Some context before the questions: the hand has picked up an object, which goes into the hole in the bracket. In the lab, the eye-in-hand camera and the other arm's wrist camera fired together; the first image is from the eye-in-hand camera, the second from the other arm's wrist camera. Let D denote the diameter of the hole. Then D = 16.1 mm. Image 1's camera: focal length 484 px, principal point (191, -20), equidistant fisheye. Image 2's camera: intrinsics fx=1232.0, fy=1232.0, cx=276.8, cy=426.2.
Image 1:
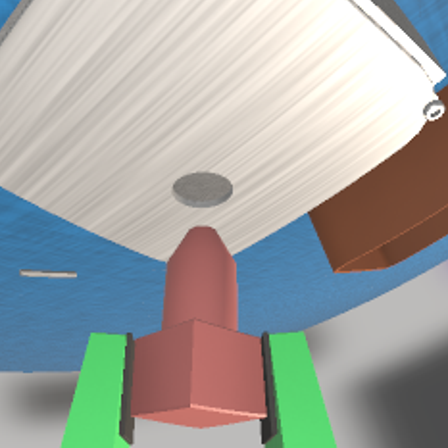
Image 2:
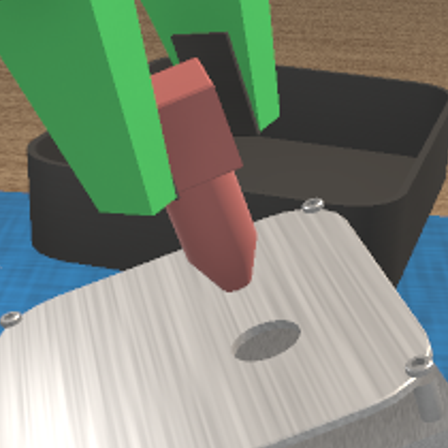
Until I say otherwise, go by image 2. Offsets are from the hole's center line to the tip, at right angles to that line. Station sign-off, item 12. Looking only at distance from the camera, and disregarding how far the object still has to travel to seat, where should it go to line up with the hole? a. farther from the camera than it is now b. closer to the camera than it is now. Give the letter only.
b

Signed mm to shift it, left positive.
-1.7 mm

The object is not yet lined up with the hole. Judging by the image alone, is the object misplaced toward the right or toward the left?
Toward the left

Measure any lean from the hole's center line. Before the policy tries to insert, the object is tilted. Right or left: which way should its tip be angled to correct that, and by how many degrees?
Left, 2 degrees

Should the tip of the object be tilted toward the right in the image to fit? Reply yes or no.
no

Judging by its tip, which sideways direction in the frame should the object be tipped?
Left
